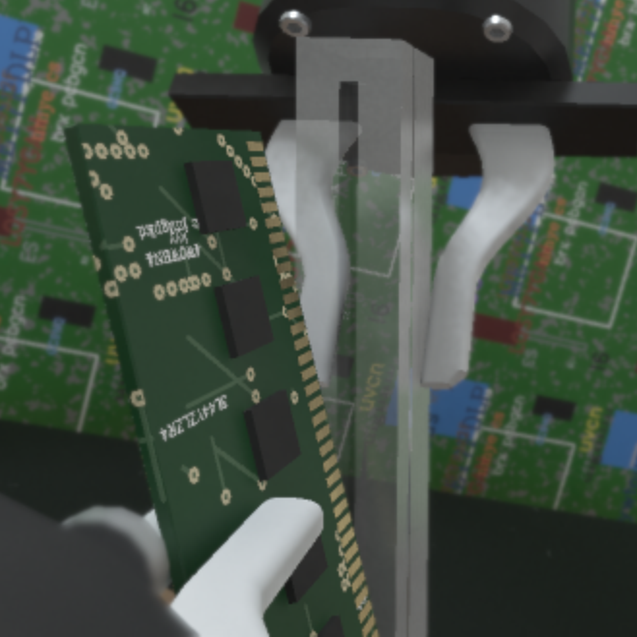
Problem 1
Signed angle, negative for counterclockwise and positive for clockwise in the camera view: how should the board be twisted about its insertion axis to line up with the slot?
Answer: 14.0°

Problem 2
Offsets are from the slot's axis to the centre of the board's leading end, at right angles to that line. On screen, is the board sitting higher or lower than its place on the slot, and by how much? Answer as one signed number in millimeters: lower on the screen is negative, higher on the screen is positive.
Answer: -5.6 mm

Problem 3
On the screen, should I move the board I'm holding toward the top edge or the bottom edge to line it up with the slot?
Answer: top

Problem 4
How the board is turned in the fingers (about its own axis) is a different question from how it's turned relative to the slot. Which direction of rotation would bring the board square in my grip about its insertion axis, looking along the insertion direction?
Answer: Clockwise

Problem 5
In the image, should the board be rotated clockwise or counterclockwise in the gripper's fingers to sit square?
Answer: clockwise

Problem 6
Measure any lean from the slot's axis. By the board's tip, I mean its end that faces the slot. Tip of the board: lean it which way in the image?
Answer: Left
